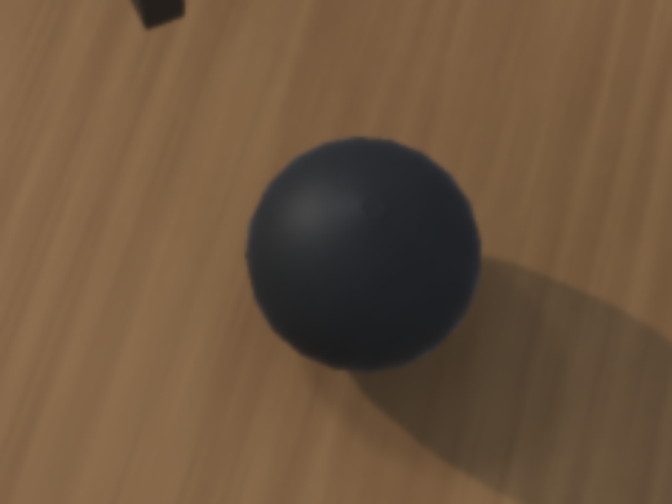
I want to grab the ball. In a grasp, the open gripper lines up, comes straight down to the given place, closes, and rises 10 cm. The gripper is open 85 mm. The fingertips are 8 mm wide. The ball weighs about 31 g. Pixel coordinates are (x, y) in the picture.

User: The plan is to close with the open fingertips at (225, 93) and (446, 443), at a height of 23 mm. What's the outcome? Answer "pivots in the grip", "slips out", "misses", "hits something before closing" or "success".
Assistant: success
